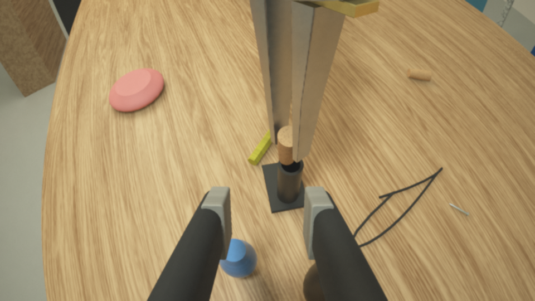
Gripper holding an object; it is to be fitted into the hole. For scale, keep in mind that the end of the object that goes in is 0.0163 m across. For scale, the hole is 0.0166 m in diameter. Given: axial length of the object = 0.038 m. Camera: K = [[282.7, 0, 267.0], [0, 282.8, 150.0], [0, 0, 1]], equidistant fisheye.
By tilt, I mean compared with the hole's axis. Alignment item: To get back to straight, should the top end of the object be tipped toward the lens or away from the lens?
The top end should be tipped 9° away from the lens.
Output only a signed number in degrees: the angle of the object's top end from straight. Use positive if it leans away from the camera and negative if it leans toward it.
-9
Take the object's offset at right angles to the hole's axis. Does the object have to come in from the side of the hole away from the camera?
Yes
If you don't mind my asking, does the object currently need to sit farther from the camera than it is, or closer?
closer
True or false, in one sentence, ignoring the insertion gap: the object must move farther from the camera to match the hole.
False, it must not move farther from the camera.
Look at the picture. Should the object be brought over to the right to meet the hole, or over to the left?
right
